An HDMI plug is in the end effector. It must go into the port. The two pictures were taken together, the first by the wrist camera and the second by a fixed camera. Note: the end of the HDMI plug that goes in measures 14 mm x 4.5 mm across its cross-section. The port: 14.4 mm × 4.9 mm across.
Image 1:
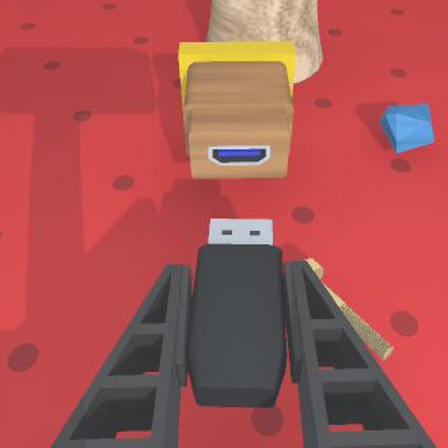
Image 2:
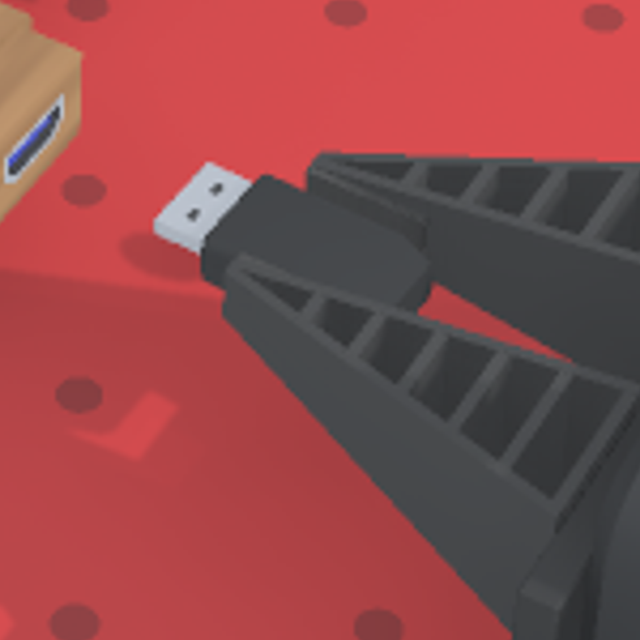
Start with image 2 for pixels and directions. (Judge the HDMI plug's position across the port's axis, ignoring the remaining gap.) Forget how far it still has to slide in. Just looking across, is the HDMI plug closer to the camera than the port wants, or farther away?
closer
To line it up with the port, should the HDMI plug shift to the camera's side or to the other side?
the other side
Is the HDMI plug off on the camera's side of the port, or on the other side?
the camera's side
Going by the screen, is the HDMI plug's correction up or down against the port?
The correction is down on the screen.
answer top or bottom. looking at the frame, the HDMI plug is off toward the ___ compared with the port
top
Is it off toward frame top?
Yes
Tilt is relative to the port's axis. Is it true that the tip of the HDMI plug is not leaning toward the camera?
Yes
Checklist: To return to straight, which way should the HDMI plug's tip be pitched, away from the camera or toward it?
The tip should be pitched 3.4° toward the camera.
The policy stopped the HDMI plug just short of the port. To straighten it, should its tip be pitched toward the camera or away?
Its tip should be pitched toward the camera.
